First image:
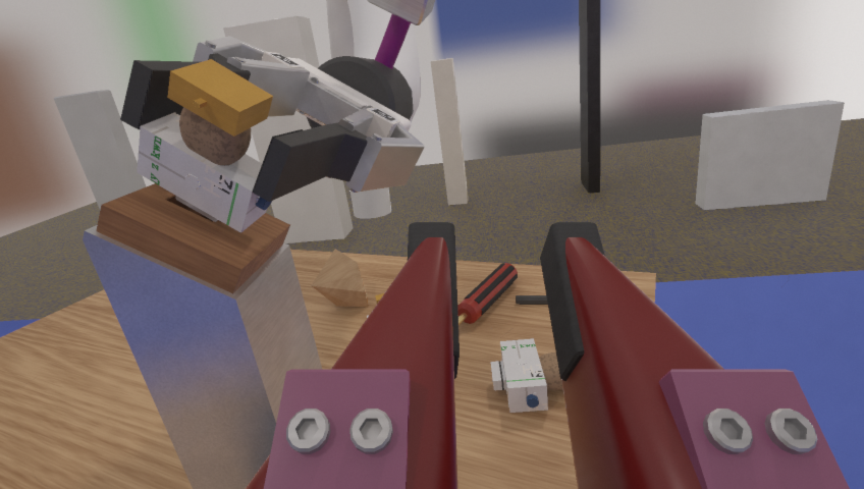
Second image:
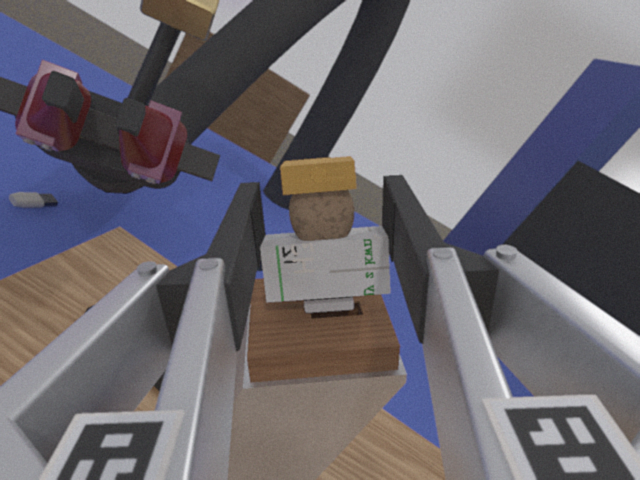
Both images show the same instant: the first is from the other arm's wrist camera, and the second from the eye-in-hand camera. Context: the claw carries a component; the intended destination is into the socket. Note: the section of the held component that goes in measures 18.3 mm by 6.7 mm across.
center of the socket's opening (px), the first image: (195, 207)
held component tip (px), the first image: (201, 207)
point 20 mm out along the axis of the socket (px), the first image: (207, 163)
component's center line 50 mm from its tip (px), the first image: (221, 99)
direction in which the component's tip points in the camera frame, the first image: [-0.43, 0.69, 0.58]
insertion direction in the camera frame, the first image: [-0.44, 0.82, 0.37]
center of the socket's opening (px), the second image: (335, 309)
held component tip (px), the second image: (329, 307)
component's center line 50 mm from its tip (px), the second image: (318, 177)
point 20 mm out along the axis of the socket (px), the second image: (335, 265)
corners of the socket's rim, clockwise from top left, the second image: (309, 305), (358, 301), (362, 314), (311, 318)
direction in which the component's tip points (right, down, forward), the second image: [0.08, 0.97, 0.25]
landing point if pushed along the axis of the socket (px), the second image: (329, 310)
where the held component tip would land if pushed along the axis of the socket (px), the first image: (200, 210)
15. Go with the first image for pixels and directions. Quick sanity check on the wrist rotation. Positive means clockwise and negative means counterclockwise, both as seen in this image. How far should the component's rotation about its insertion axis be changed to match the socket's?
-5°
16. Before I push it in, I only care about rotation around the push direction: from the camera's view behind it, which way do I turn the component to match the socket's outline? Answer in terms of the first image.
Counterclockwise
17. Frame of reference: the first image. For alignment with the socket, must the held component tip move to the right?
no
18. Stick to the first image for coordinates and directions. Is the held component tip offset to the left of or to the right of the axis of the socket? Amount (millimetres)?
right, 2 mm
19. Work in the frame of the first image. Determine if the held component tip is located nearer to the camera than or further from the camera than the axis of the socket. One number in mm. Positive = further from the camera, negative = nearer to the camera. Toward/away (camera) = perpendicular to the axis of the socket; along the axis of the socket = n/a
-1
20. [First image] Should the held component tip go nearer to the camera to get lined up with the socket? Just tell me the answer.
no
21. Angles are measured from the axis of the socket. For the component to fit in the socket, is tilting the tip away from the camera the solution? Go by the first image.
No
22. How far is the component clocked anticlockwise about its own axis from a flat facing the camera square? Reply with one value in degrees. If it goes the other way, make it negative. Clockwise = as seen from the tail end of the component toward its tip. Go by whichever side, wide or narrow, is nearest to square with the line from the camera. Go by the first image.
-31
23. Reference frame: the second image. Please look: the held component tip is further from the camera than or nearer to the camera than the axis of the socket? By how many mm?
0 mm
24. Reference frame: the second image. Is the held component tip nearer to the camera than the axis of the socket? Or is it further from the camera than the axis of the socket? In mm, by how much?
0 mm
